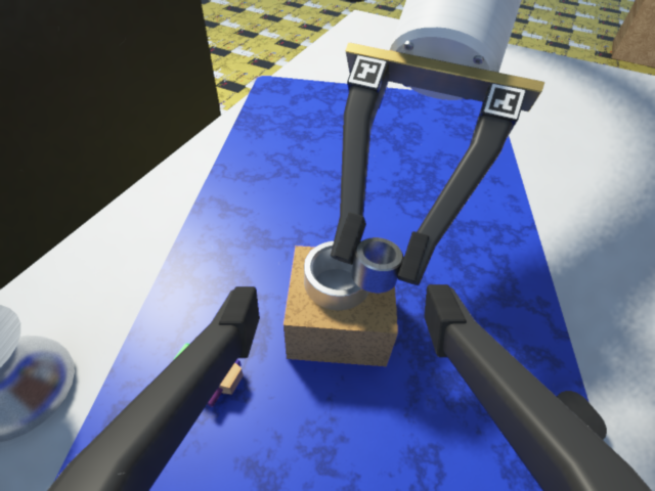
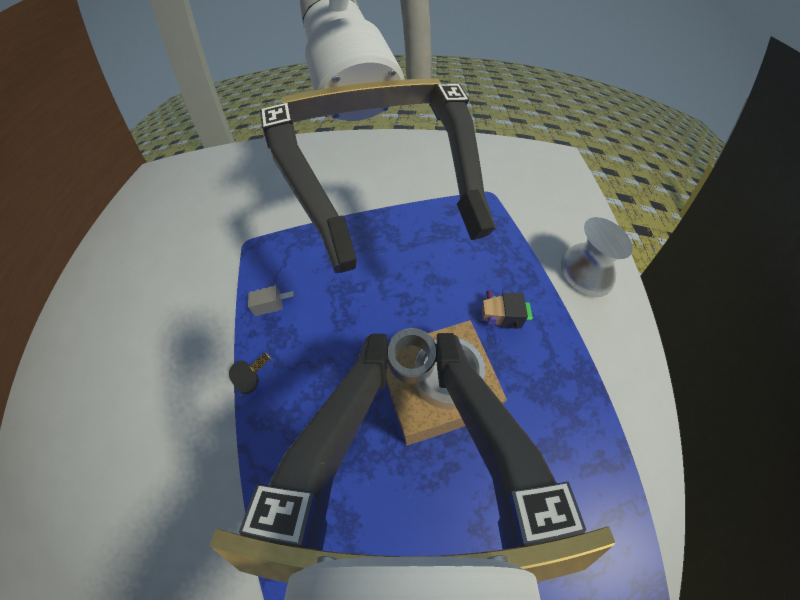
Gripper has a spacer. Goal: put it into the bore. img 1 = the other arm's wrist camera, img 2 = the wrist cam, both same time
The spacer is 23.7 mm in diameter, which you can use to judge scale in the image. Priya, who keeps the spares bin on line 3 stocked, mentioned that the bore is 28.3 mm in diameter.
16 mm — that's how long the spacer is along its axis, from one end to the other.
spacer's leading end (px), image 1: (374, 275)
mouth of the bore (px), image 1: (338, 266)
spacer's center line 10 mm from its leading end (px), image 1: (377, 261)
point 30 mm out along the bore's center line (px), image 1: (342, 228)
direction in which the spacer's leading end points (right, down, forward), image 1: [-0.08, 0.74, 0.67]
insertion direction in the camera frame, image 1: [-0.04, 0.66, 0.75]
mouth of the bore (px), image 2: (450, 368)
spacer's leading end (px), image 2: (412, 360)
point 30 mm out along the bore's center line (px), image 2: (457, 343)
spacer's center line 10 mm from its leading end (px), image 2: (412, 355)
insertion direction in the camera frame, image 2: [0.03, 0.54, 0.84]
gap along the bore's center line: 5.4 mm
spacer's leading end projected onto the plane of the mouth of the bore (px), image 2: (412, 364)
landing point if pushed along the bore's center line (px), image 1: (372, 281)
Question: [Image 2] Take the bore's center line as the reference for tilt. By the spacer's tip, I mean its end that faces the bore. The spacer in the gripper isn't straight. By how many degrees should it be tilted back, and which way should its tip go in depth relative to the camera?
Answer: 7°, tip toward the camera
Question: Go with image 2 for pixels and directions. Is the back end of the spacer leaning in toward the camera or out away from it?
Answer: toward
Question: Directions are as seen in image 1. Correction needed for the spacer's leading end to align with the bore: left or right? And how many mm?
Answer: 19.0 mm left
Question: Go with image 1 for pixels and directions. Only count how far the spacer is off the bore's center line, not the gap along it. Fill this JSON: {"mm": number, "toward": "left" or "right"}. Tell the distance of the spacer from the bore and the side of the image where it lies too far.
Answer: {"mm": 19.0, "toward": "right"}
